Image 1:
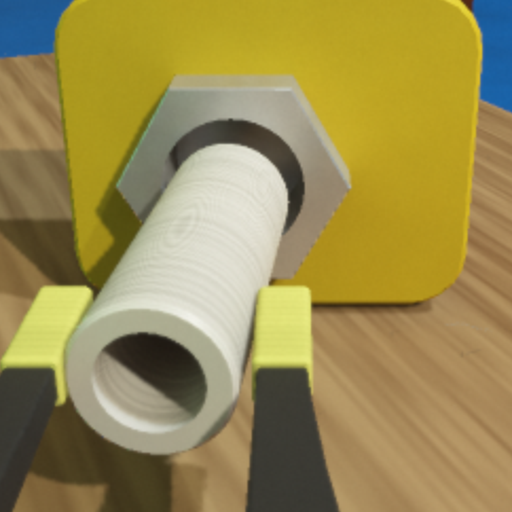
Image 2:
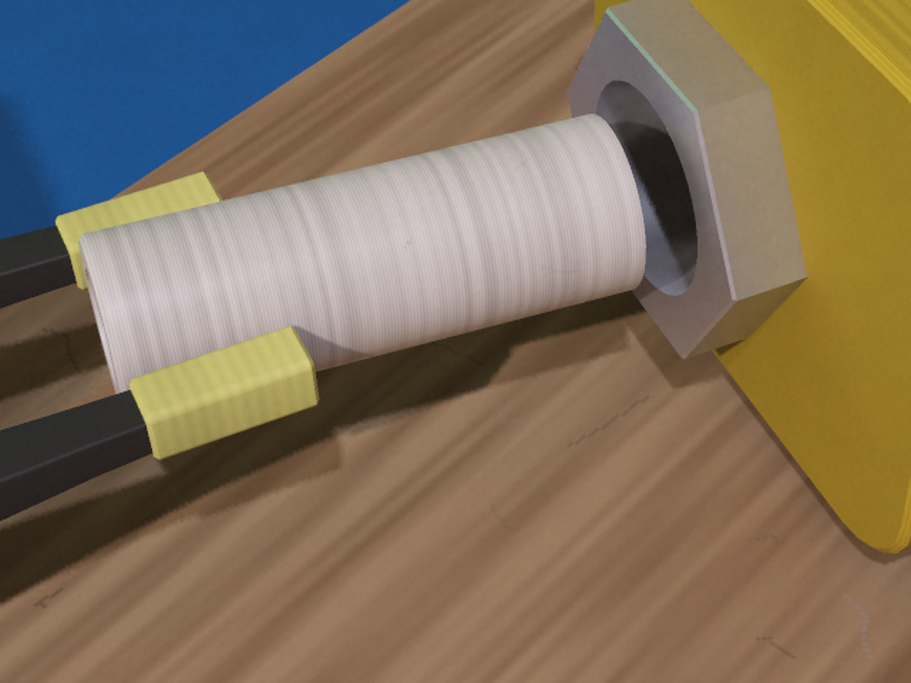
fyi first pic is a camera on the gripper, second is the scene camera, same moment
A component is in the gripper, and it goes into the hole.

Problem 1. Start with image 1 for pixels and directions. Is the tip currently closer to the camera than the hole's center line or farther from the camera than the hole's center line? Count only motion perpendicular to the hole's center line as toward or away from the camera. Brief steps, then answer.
Image 1: tip at (229, 200), hole at (232, 188)
Image 2: tip at (610, 202), hole at (644, 188)
Let g be the gap along the axis, d the offset away from image 1's camera, and s the offset to the right in image 1
s ≈ -0.1 mm
In image 1 it looks 2.4 mm out along the axis: 0.37 g + 0.93 d = 2.4
In image 2 it looks 4.5 mm out along the axis: 0.93 g + 0.3 d - 0.2 s = 4.5
Solving: g = 4.6 mm, d = 0.8 mm
Final answer: farther
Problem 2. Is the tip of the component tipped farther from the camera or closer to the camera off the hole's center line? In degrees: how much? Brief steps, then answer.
If it were straight, the component would be seen about 23° from end-on
It's seen about 23° from end-on
Its back end leans 23 - 23 = 0°
Final answer: 0°
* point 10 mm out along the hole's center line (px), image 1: (228, 207)
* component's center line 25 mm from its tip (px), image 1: (205, 254)
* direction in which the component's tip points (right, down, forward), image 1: [0.09, -0.38, 0.92]
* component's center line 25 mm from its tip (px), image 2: (419, 249)
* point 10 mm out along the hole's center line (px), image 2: (571, 211)
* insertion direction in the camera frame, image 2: [0.92, -0.30, 0.25]
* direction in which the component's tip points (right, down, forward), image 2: [0.95, -0.25, 0.21]
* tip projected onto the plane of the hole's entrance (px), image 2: (642, 192)
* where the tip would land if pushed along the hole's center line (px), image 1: (231, 191)
